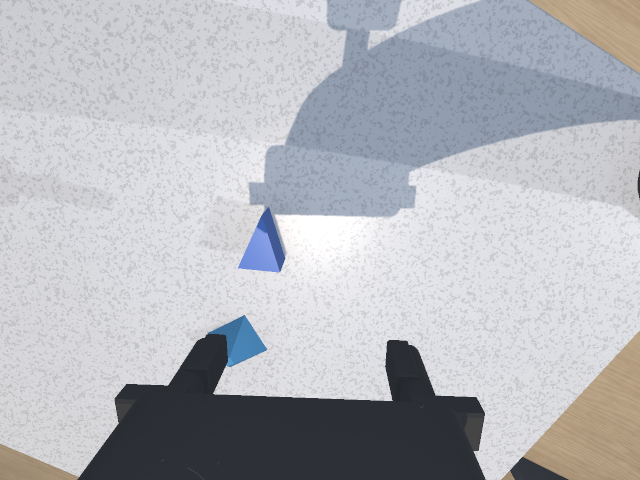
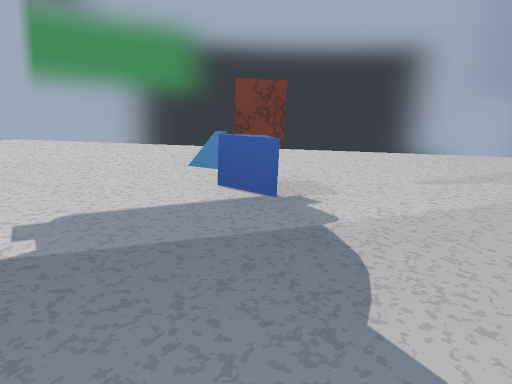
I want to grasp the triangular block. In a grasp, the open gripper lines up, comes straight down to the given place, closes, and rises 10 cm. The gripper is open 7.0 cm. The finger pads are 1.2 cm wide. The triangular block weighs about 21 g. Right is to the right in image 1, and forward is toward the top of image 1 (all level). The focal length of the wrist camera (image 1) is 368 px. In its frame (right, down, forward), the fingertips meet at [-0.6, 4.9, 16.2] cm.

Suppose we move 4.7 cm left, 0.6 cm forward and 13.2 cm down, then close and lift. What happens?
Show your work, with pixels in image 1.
Open fingertips: [214, 244] and [303, 246]
Their height above the table: 2.3 cm
Way in: clear.
The fingers overlap it by 0.9 cm from their tips.
Width at the pads: 2.4 cm
Once gripped, the pads press on it about 20° from head-on.
Weight: about 21 g
Center of mass: [263, 246], 0.2 cm horizontally from the middle of where it's gripped
The pads can hold that.
Answer: It's held firmly, and lifts cleanly.

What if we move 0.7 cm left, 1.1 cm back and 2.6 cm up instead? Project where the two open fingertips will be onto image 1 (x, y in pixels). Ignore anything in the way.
[193, 412] and [375, 419]

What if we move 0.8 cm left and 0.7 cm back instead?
[211, 362] and [367, 367]

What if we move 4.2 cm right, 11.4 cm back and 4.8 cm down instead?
[323, 460] and [432, 465]

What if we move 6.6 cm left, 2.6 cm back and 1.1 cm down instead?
[107, 377] and [246, 383]
